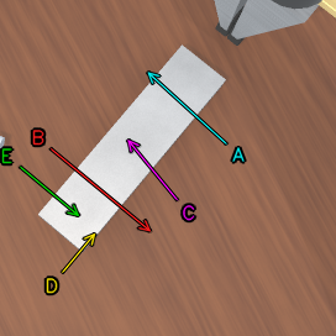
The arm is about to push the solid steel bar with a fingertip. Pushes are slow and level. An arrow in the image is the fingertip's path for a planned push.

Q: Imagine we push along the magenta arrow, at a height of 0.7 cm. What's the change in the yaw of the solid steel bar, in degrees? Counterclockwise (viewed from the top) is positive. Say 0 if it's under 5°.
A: 0
